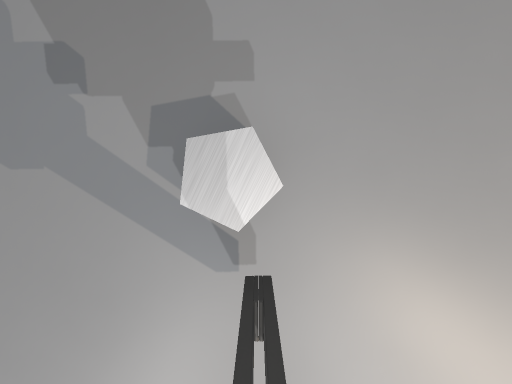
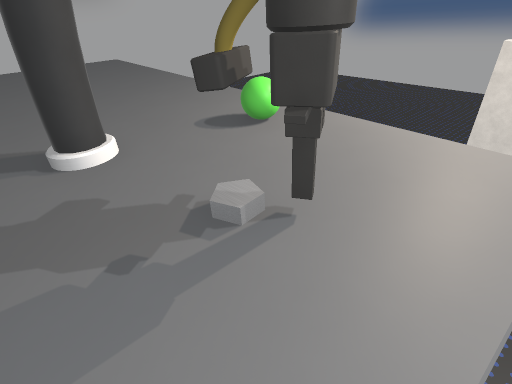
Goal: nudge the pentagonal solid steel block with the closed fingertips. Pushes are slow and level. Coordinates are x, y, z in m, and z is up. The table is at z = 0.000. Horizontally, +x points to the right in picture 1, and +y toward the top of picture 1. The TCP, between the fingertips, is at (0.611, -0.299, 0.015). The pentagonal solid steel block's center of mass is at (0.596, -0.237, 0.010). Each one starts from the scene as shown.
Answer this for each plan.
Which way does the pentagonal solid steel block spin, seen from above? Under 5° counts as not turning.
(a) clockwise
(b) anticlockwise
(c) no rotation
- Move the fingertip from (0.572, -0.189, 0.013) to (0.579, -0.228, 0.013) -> b
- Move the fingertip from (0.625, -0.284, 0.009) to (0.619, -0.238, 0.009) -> b
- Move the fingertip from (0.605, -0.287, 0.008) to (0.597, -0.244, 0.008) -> c
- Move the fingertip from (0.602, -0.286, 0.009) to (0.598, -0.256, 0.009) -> c
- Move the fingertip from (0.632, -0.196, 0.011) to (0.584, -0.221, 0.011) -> b
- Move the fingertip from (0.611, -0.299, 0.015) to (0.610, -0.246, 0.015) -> b
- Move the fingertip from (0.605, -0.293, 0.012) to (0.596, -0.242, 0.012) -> c
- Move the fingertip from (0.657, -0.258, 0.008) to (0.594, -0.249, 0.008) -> a
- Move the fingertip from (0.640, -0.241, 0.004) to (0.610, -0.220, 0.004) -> b
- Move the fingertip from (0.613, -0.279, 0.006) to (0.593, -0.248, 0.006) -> a
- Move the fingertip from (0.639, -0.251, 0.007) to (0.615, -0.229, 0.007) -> b
